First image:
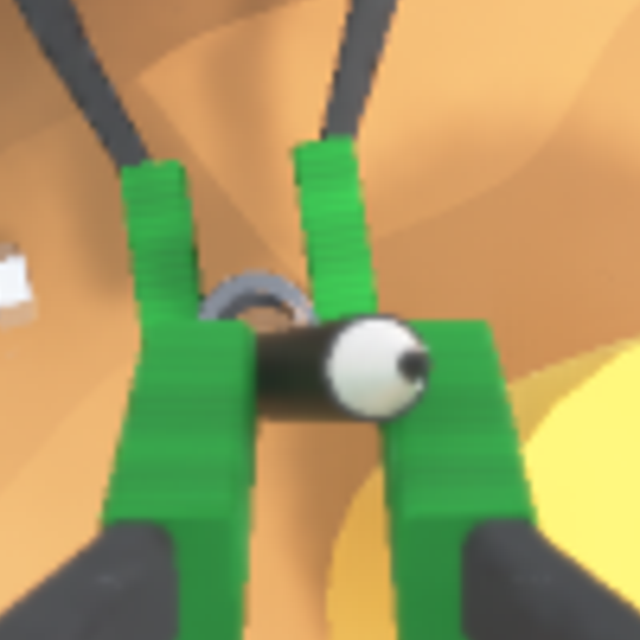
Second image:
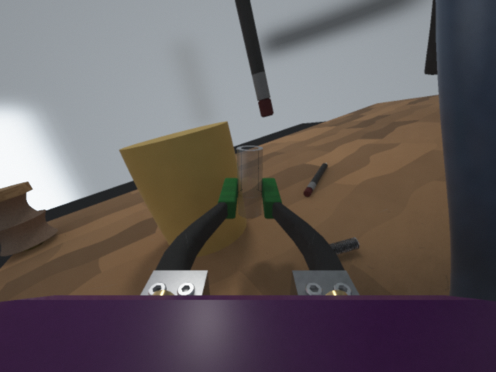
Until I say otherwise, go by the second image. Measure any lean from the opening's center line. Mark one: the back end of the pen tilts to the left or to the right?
left
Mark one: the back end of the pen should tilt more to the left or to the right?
right
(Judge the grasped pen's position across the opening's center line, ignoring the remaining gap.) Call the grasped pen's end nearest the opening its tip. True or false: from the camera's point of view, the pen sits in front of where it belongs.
False
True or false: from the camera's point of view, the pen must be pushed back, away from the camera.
False
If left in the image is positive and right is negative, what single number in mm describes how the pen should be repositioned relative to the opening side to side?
+10.9 mm
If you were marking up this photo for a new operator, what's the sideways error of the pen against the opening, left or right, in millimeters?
Right, 10.9 mm
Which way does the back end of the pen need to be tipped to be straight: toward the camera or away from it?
The back end needs to be tipped toward the camera.
